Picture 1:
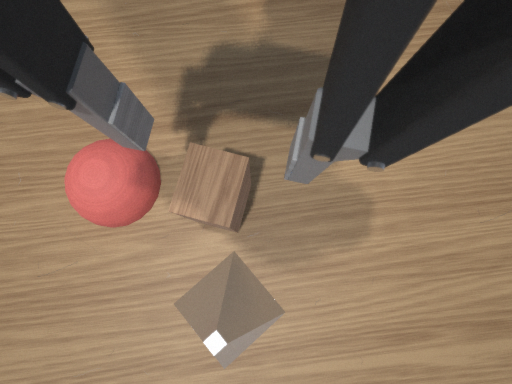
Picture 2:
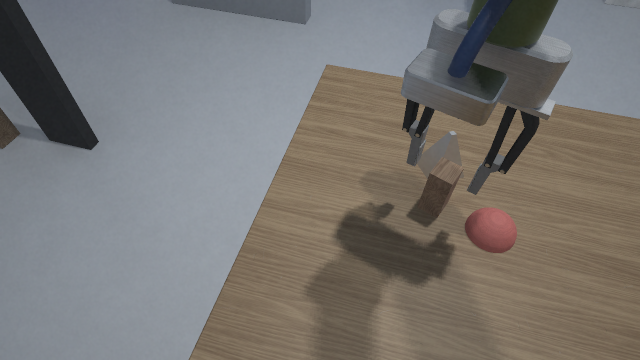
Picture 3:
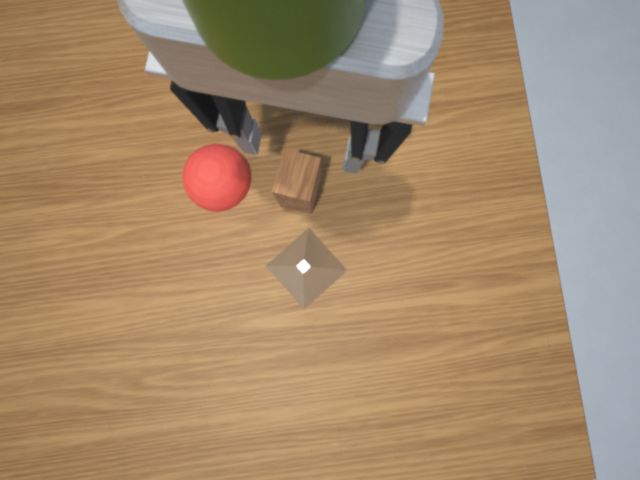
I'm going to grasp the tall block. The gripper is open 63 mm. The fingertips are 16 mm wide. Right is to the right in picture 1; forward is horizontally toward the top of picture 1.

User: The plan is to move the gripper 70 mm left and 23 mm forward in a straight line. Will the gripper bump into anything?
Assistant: No.
